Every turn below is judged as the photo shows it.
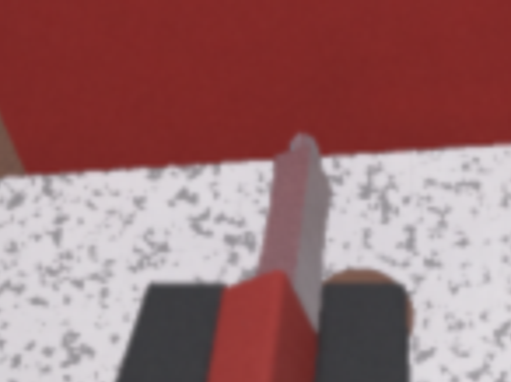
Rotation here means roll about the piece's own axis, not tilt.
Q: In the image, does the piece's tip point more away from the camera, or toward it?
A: away

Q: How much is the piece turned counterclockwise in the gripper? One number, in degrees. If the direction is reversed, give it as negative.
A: 21

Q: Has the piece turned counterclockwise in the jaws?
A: yes
